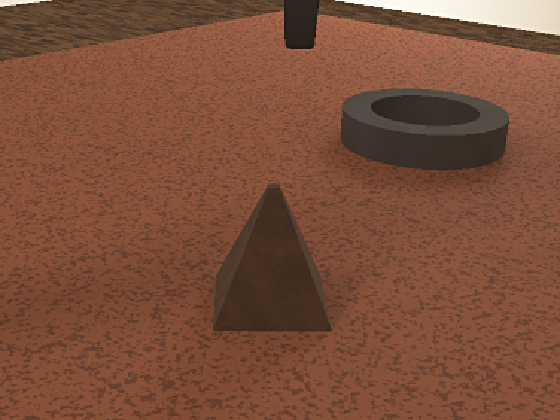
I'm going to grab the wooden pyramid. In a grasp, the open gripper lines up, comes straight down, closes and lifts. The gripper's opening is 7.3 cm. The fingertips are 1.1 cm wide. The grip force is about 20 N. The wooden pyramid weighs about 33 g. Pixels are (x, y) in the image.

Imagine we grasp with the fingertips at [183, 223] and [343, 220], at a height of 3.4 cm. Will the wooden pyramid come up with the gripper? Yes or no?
Yes
